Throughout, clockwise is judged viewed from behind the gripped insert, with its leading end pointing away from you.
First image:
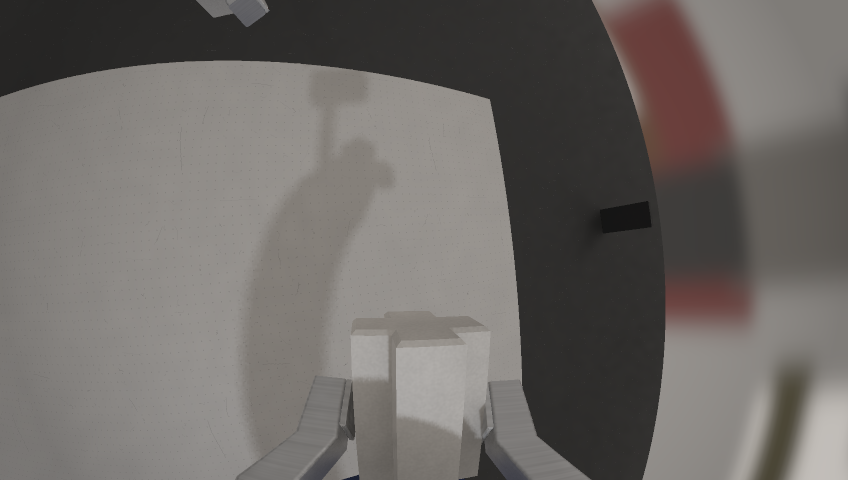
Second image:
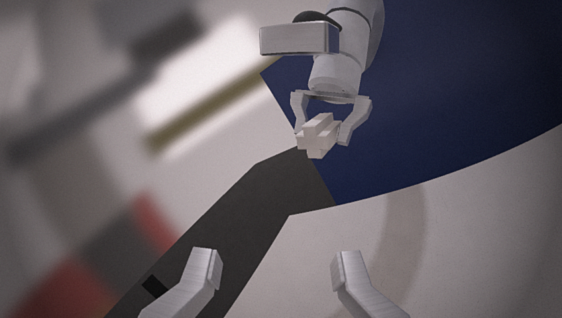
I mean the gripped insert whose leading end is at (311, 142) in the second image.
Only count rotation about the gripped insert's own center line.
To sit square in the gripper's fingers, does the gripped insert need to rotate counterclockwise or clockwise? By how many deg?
counterclockwise, 11°
